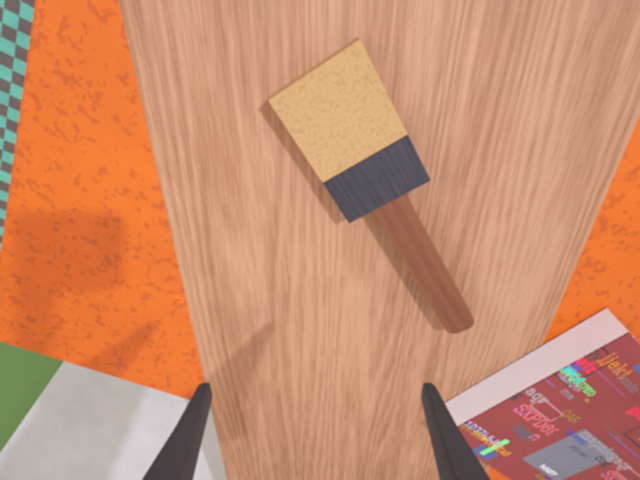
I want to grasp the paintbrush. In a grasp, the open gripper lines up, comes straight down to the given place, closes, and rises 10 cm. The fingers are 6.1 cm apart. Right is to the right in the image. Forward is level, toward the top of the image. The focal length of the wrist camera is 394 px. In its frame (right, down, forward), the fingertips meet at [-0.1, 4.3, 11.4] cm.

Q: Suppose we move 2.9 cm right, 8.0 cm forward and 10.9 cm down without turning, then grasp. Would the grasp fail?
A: Yes.
